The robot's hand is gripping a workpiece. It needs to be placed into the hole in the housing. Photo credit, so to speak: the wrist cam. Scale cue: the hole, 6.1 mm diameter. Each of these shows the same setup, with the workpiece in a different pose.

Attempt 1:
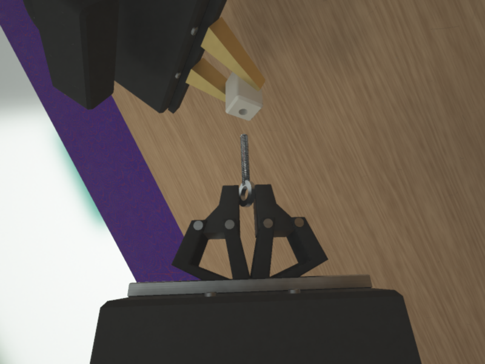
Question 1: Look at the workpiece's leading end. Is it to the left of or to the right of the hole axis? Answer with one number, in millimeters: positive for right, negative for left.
0.0

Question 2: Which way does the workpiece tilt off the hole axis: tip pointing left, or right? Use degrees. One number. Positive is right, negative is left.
0

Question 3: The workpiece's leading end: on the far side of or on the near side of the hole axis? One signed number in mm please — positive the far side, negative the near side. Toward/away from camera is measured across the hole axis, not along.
0.0

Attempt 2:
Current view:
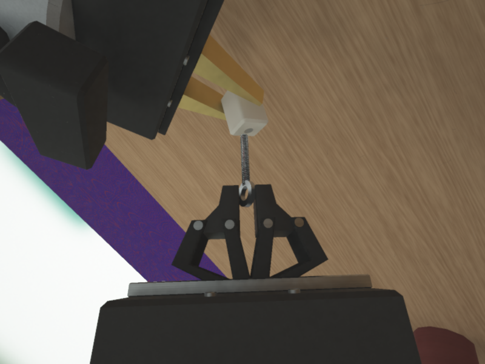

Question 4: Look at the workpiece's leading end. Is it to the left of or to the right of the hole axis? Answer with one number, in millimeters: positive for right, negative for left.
-3.7

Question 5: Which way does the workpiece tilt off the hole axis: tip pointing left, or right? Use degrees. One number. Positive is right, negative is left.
12

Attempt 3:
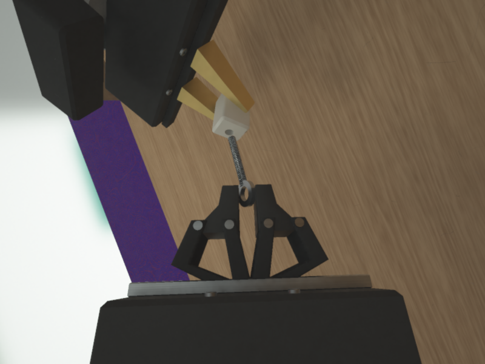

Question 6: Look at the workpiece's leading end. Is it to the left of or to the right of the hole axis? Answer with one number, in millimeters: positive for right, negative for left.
1.7

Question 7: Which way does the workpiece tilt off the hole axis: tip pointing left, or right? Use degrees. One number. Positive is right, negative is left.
-17

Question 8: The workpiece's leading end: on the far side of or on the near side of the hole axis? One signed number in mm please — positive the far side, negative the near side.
-3.3

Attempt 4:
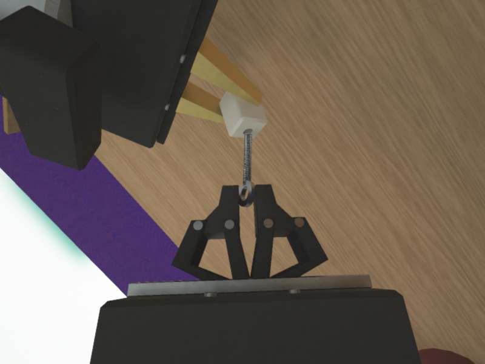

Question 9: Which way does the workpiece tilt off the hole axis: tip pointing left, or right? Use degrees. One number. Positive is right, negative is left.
18

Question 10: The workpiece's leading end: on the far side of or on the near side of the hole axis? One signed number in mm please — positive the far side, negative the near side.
2.2

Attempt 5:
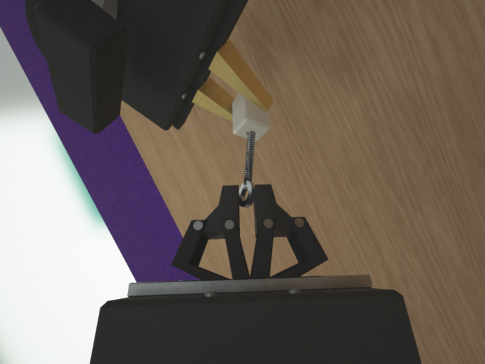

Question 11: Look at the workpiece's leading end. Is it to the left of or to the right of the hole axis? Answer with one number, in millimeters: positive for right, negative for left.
0.8

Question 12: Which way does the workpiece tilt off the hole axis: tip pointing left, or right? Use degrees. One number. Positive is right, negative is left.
7

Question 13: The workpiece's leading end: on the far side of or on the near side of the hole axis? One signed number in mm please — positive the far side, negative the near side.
-8.8
